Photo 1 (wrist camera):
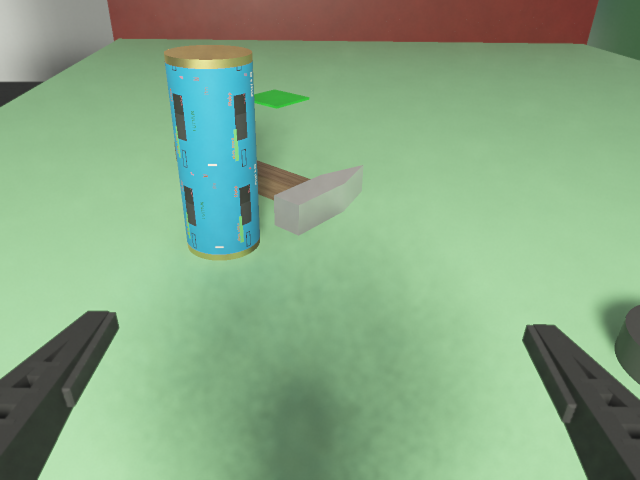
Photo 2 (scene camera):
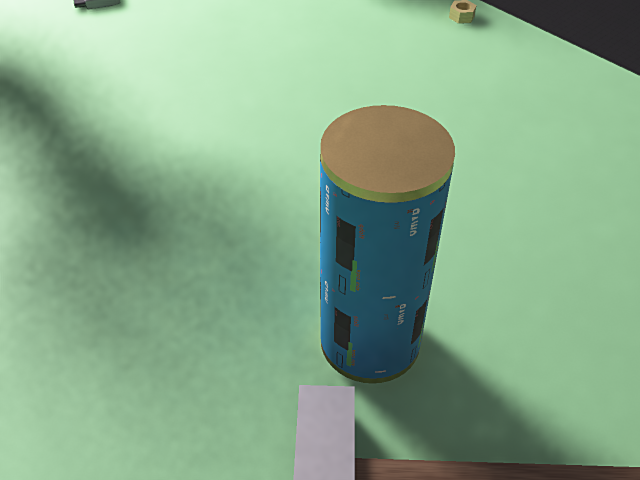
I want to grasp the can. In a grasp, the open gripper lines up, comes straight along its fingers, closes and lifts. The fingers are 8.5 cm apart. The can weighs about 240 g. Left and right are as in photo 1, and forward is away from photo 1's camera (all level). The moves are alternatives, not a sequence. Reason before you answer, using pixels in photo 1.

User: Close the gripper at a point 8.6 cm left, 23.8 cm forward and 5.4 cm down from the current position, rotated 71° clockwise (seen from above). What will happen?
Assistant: Open fingertips: [185, 138] and [196, 182]
Their height above the table: 6.6 cm
Way in: clear.
The fingers overlap it by 0.9 cm from their tips.
They meet a corner or a slope.
That's too steep for friction to hold.
Answer: It slips out as the fingers close.

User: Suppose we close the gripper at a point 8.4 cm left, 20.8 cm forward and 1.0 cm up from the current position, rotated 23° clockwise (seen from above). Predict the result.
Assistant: Open fingertips: [111, 61] and [235, 76]
Their height above the table: 13.0 cm
Way in: clear.
Between the pads: nothing. They close 1.0 cm short of it.
Answer: The fingers miss it, and close on air.

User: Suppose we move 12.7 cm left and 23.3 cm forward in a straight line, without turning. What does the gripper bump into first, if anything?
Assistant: Path of the gripper's tip: [320, 325] to [111, 75]
Height above the table: 12.0 cm to 12.0 cm
After 24.6 cm, a finger hits the can at [200, 88].
Answer: The can

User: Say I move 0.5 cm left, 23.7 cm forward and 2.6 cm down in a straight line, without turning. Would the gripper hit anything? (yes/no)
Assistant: Path of the gripper's tip: [320, 325] to [310, 121]
Height above the table: 12.0 cm to 9.4 cm
After 22.0 cm, a finger hits the can at [232, 127].
Answer: yes
